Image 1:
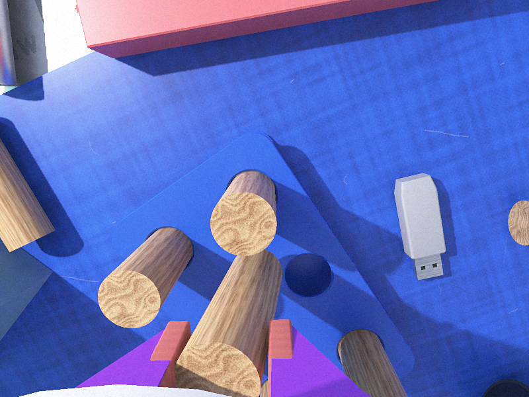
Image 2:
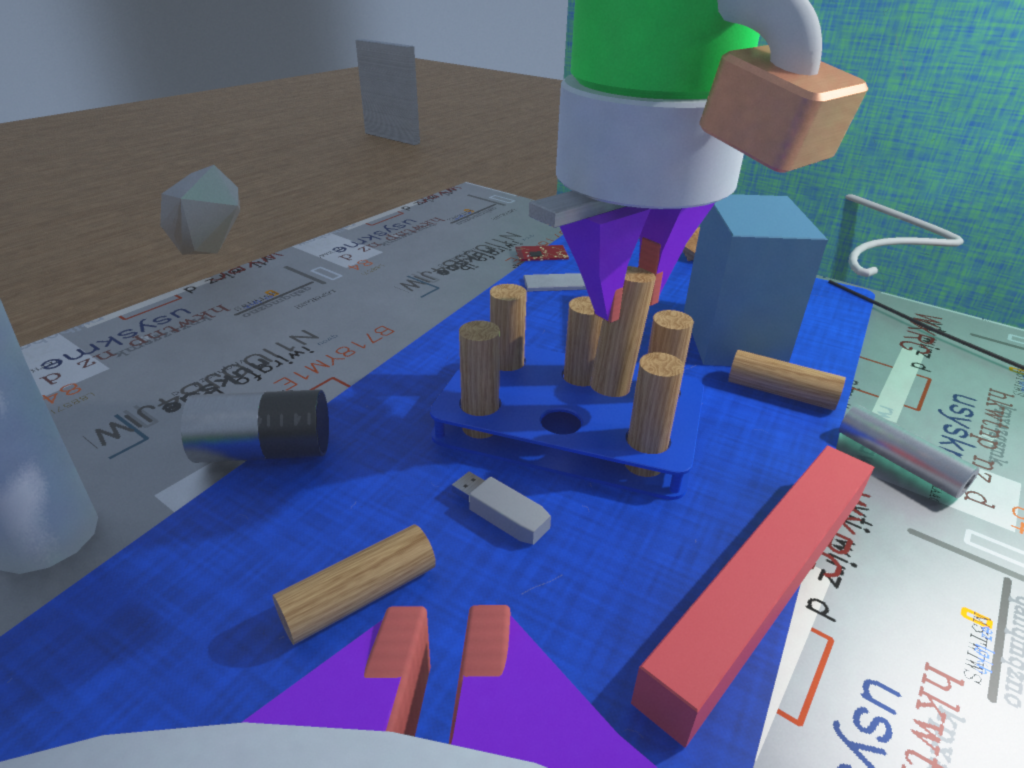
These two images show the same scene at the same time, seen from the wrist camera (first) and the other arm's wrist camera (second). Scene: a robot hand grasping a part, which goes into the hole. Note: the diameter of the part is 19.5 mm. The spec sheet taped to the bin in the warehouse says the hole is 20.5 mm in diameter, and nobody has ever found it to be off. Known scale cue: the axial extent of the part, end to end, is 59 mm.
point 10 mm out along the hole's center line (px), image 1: [311, 287]
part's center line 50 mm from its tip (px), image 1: [225, 356]
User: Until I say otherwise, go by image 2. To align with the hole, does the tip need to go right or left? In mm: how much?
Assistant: left, 21.8 mm
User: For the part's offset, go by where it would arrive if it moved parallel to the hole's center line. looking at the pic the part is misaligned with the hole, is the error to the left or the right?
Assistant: to the right
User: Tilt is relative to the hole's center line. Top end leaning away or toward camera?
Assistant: away
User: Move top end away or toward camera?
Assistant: toward
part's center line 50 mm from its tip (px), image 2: [630, 291]
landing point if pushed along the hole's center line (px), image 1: [258, 255]
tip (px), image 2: [609, 386]
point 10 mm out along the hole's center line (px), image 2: [562, 404]
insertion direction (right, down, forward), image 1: [0.02, -0.21, 0.98]
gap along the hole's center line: 17.4 mm
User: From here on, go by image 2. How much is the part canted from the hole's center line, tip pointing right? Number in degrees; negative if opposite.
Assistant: -4.3
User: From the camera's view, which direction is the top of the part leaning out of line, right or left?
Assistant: Right
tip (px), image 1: [256, 272]
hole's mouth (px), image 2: [561, 420]
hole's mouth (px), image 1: [308, 276]
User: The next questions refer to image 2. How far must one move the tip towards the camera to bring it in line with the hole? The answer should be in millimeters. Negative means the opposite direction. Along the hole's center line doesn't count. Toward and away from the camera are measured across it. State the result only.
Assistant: 9.0
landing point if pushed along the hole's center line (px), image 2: [606, 414]
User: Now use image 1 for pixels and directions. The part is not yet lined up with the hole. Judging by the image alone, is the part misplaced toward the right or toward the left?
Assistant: Toward the left
